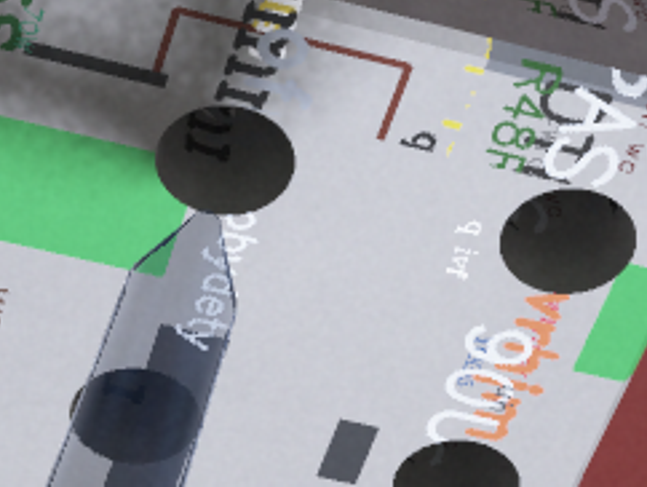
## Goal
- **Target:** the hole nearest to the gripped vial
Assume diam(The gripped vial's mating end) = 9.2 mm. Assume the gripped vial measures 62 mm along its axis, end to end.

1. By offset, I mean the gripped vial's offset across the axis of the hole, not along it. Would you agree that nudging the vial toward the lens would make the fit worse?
Yes
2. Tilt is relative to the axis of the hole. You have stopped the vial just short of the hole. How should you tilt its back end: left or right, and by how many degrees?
Right, 11°
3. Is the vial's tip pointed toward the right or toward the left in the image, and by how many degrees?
Toward the right, 11°
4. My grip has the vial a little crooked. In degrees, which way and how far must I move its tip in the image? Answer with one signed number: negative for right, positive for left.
11°
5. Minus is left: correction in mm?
1.1 mm
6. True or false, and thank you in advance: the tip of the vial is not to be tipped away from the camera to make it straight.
True
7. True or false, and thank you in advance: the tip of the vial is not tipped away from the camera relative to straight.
False
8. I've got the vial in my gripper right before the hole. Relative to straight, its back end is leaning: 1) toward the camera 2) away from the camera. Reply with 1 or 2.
1
